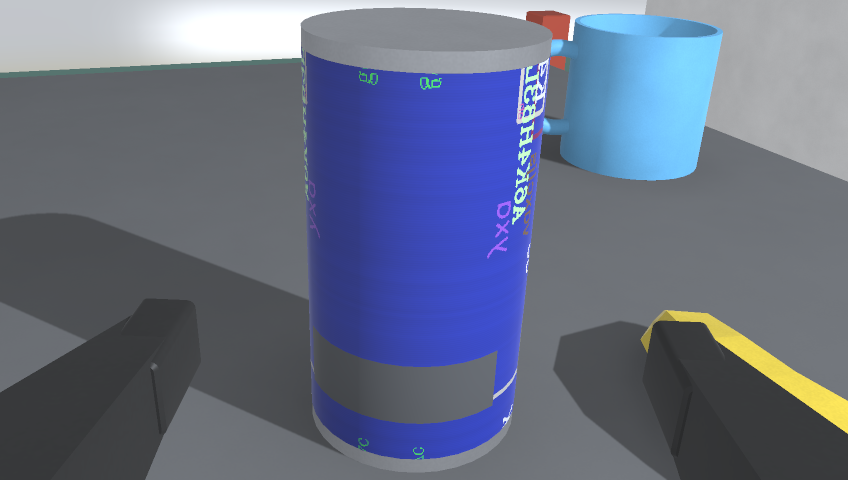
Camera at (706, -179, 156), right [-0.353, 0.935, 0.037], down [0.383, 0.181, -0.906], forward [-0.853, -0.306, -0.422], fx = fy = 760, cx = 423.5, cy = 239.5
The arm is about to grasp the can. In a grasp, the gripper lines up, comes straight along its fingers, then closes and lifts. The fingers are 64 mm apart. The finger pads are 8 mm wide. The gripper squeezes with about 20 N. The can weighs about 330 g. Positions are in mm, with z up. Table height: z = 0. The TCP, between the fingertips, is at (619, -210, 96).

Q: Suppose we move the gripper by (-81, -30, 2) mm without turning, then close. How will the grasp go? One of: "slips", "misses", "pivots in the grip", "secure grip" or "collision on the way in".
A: slips

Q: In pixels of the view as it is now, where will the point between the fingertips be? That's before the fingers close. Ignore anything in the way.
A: (427, 145)

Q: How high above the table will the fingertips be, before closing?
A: 98 mm
